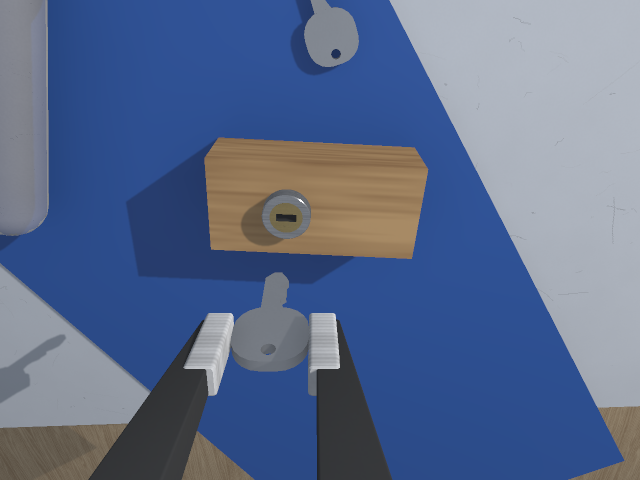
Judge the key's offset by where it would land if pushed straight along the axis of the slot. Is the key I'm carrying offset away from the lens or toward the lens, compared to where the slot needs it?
It's offset away from the lens.
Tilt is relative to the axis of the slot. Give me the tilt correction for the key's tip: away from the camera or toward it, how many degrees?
Away from the camera, 2°
